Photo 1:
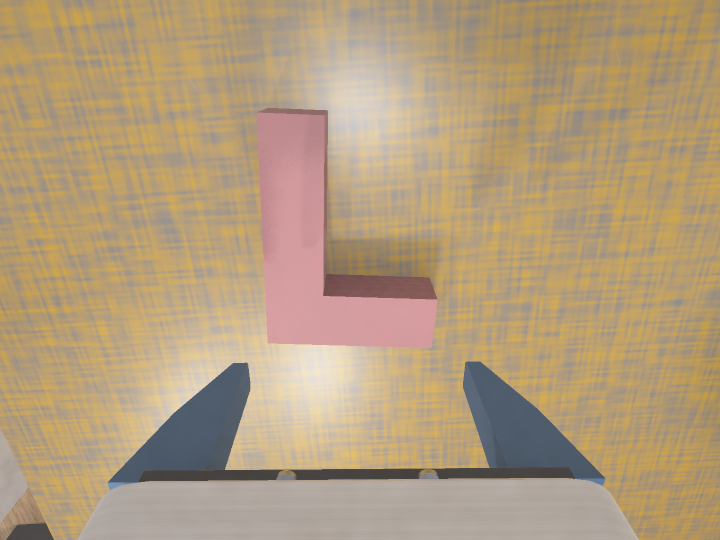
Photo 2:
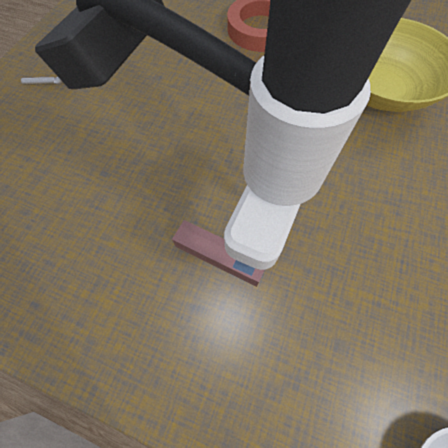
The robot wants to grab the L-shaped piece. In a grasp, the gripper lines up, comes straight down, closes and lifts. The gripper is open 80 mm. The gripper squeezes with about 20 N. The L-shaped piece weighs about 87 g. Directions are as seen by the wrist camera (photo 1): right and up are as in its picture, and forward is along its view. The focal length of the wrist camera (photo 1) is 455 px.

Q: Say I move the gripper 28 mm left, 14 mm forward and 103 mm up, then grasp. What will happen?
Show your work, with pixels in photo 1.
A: Open fingertips: (188, 111) and (387, 111)
Their height above the table: 12 mm
Way in: clear.
The fingers overlap it by 12 mm from their tips.
Width at the pads: 25 mm
Once gripped, the pads press on it head-on.
Weight: about 87 g
Center of mass: (325, 259), 64 mm horizontally from the middle of where it's gripped
The pads can hold that.
Answer: It's held firmly, and lifts cleanly.
